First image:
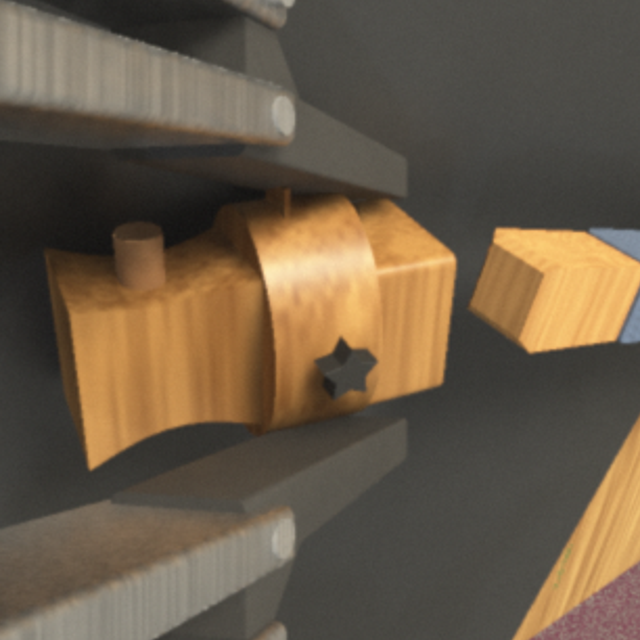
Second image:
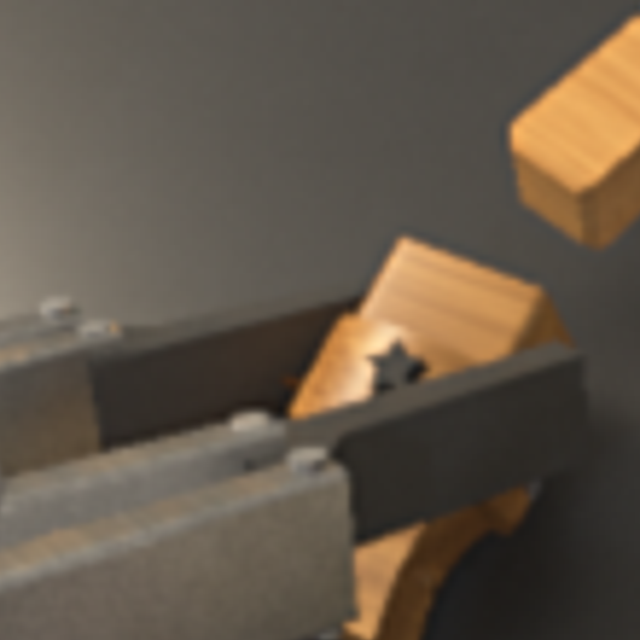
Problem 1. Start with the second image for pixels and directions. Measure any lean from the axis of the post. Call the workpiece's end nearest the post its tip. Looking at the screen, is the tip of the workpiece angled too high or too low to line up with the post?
Too high
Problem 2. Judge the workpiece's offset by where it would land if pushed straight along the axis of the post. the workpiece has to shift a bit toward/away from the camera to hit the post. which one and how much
toward, 4.9 mm
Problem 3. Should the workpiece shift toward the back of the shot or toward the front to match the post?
Toward the front
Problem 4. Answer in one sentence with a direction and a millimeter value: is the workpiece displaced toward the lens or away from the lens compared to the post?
It is displaced 4.9 mm away from the lens.
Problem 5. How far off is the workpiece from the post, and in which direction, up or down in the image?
6.7 mm down
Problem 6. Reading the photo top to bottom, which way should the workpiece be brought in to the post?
Toward the top
